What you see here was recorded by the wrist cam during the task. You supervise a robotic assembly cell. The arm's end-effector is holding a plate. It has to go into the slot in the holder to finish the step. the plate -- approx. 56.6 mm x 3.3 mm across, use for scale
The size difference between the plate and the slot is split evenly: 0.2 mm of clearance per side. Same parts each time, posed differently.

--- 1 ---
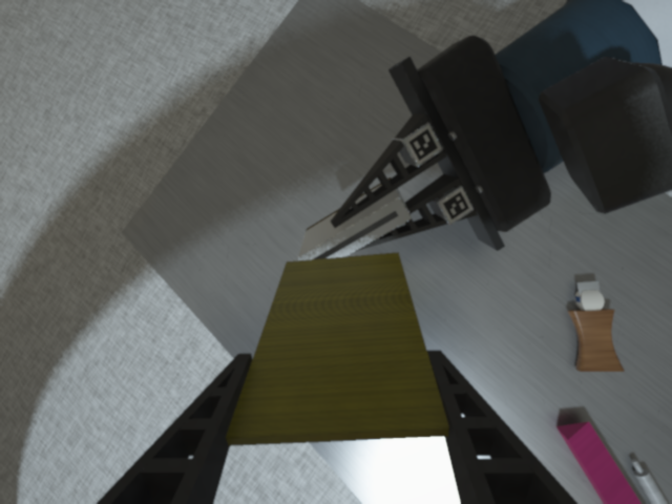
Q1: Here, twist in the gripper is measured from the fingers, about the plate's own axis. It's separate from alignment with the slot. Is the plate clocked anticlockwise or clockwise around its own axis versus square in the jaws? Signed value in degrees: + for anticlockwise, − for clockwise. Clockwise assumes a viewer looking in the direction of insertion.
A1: 3
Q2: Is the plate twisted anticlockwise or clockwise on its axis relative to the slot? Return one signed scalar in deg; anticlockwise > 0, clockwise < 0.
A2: -27
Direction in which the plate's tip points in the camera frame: [0.03, -0.44, 0.90]

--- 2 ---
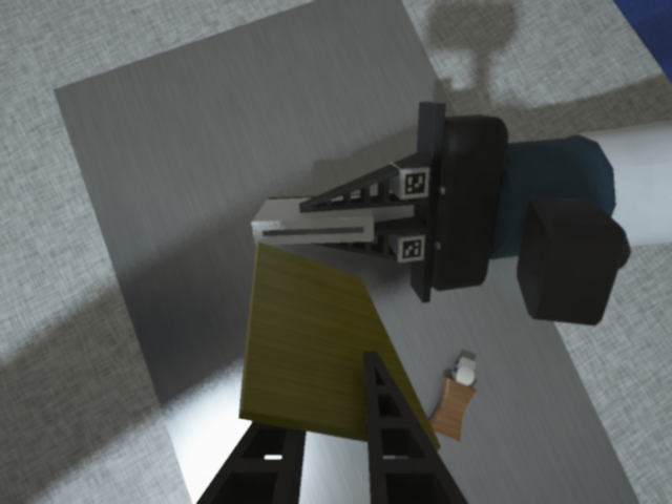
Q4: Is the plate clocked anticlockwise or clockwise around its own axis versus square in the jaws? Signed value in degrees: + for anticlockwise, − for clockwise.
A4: -29
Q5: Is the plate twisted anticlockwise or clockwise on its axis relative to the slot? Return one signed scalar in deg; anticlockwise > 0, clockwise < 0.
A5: -29
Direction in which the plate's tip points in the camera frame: [-0.16, -0.42, 0.89]

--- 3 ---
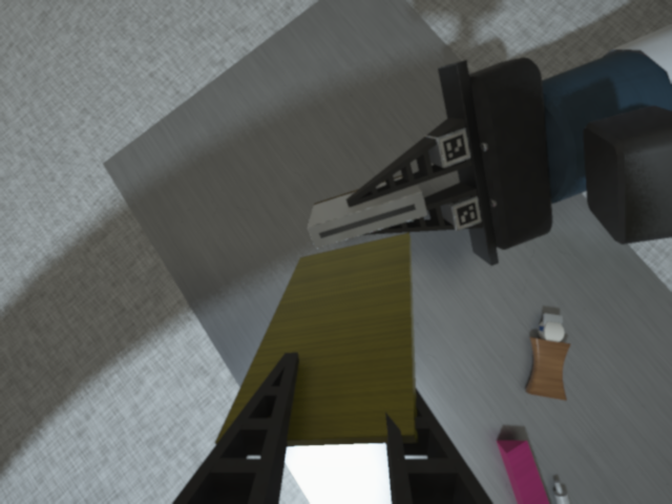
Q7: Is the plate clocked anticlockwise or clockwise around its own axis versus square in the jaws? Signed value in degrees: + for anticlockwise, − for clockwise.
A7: 17
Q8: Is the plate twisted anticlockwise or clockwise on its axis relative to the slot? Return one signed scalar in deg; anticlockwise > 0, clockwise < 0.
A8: 1
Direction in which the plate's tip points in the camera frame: [0.16, -0.53, 0.83]
